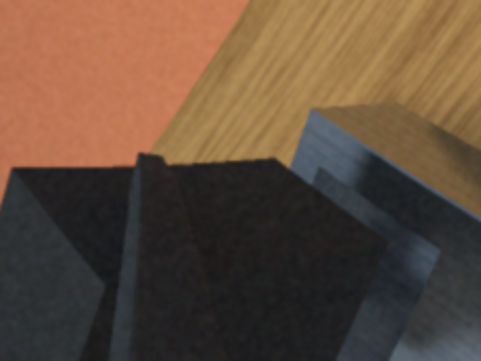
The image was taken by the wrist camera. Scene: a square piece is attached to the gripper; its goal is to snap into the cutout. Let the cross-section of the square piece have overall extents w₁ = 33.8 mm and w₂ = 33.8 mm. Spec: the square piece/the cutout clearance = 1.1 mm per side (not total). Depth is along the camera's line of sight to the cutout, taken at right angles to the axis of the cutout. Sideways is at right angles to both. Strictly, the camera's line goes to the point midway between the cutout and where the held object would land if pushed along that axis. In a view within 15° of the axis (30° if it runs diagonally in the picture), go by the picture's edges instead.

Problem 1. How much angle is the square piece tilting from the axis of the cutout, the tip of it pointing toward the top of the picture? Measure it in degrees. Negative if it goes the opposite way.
-0.1
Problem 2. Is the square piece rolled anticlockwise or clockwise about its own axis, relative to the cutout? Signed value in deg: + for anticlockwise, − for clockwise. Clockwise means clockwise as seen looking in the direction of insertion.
0.0
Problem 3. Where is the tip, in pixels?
(299, 269)
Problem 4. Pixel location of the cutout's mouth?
(346, 279)
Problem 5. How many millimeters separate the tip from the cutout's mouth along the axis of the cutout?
12.8 mm
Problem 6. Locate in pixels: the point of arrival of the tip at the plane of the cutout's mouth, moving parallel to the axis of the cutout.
(347, 260)
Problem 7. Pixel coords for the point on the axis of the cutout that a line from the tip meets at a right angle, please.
(298, 289)
